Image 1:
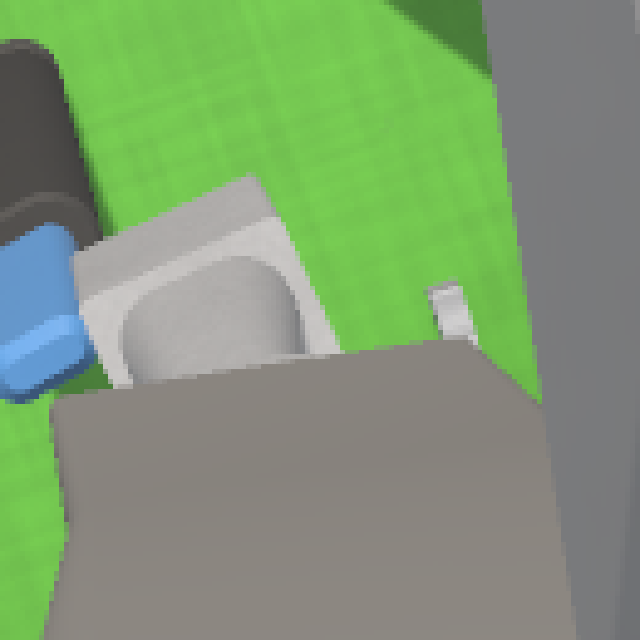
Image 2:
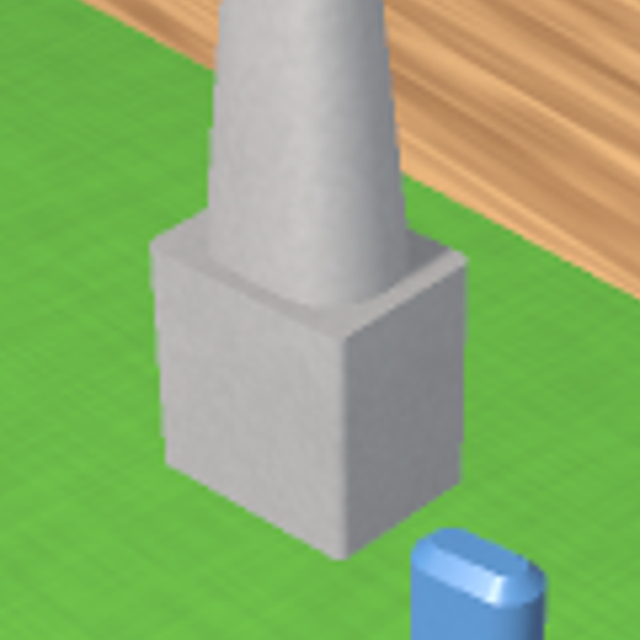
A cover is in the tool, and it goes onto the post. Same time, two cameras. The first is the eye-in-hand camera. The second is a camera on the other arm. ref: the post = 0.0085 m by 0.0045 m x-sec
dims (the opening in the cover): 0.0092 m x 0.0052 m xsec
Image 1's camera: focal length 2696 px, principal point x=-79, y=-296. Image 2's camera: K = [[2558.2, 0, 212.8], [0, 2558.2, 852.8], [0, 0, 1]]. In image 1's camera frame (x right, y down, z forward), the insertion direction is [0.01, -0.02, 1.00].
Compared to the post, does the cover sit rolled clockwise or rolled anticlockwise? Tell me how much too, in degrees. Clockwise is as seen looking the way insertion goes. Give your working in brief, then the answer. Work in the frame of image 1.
Across its leading end, its midline runs from x=98, y=323 to x=286, y=239
Matched to the post, that would run from x=102, y=331 to x=282, y=231
So it's rolled about 5° clockwise
Final answer: 5 degrees clockwise
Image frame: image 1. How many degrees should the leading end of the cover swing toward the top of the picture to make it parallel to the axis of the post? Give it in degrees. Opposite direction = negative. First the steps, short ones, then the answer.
Leading end at x=192, y=281
20 mm back along its center line: x=217, y=351
If it were straight, that would be at x=220, y=352
The difference has a component of 0.9 px toward the top of the picture
At about 15.45 px/mm, that's 0.9 / 15.45 = 0.1 mm
Its tail end leans asin(0.1 / 20) = 0° that way
Final answer: 0
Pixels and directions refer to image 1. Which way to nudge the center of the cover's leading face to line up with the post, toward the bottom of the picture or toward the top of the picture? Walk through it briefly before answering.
Leading end at x=192, y=281, post at x=44, y=363
Gap along the axis ≈ 0.2 mm
Pushed straight on, it lands at x=191, y=280
Its miss has a component of 82.7 px toward the top of the picture
Scale that way ≈ 13.83 px/mm
Offset = 82.7 / 13.83 = 6.0 mm
Final answer: down
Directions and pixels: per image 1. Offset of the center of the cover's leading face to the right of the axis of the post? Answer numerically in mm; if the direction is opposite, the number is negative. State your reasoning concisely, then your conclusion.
Leading end at x=192, y=281, post at x=44, y=363
Gap along the axis ≈ 0.2 mm
Pushed straight on, it lands at x=191, y=280
Its miss has a component of 147.7 px to the right
Scale that way ≈ 13.89 px/mm
Offset = 147.7 / 13.89 = 10.6 mm
Final answer: 10.6
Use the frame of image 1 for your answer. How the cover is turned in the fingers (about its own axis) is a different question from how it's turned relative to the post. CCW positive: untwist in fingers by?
-16°
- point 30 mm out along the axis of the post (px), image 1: x=62, y=491
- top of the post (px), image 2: x=479, y=551
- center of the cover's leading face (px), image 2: x=312, y=472
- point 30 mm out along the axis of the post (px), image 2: x=495, y=60
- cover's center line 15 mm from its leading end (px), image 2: x=307, y=250
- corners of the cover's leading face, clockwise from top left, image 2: x=160, y=464, x=285, y=386, x=467, y=481, x=341, y=567
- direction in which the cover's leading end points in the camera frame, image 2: [0.05, 0.71, 0.70]
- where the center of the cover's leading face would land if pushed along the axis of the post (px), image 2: x=312, y=475
